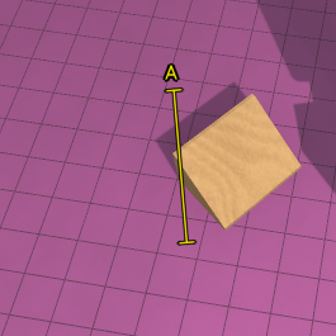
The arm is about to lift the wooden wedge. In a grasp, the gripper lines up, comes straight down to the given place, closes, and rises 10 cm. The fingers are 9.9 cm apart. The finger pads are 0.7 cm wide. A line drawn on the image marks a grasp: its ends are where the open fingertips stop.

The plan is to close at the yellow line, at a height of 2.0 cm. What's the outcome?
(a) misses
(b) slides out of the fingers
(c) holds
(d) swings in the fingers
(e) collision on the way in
b
